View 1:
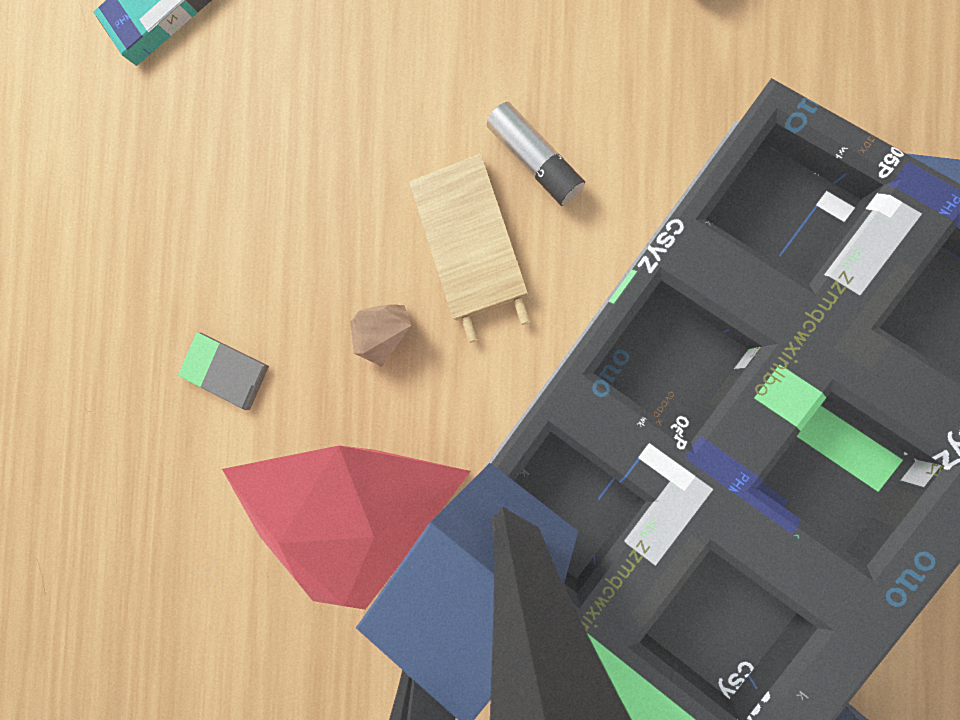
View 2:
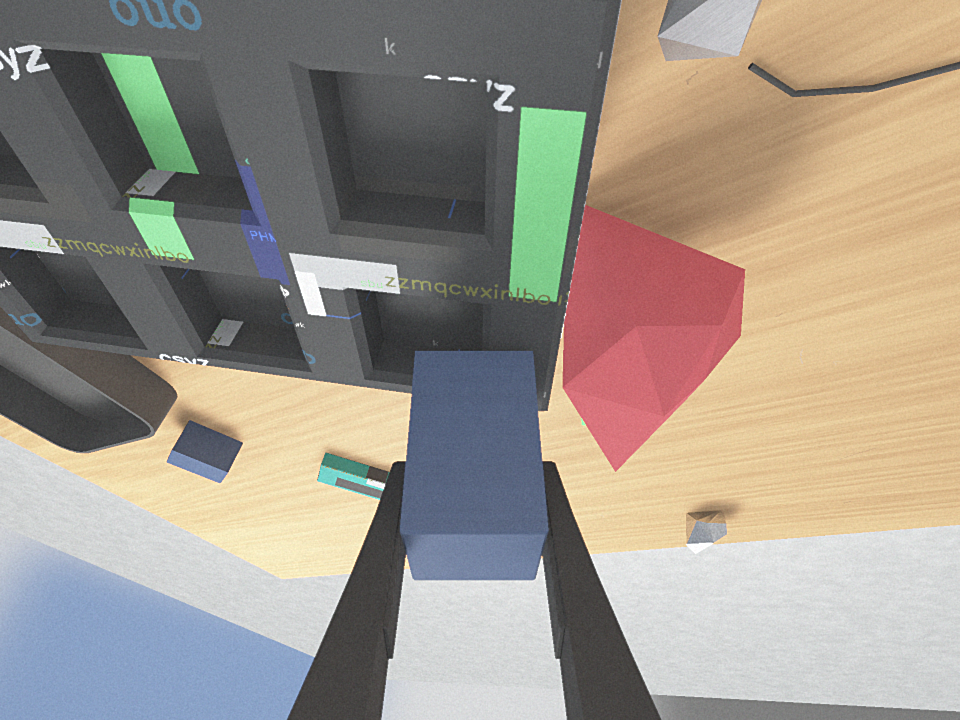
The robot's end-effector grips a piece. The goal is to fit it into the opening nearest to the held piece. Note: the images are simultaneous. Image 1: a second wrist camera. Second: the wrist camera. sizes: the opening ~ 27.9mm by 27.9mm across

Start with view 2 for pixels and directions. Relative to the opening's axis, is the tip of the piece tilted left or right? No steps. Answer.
Left

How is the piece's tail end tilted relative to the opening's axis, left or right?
Right

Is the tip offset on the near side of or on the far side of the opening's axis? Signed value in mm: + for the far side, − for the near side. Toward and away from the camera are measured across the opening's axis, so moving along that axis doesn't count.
5.9

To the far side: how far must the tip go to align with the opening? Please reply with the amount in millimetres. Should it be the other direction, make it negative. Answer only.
-5.9

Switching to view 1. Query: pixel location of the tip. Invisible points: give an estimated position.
[503, 535]

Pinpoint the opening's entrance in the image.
[563, 513]

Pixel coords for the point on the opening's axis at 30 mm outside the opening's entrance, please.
[561, 548]

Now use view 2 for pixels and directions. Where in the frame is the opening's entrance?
[421, 346]

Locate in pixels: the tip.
[474, 384]

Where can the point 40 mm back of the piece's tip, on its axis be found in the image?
[474, 552]

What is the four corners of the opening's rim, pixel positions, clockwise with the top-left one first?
[352, 294], [481, 310], [480, 390], [370, 375]

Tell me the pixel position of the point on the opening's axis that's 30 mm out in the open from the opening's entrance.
[386, 459]

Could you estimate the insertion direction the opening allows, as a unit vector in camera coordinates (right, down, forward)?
[0.16, -0.75, 0.64]

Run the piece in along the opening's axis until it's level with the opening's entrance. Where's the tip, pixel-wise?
[475, 376]

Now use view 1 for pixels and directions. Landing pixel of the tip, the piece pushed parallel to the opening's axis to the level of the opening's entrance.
[504, 533]
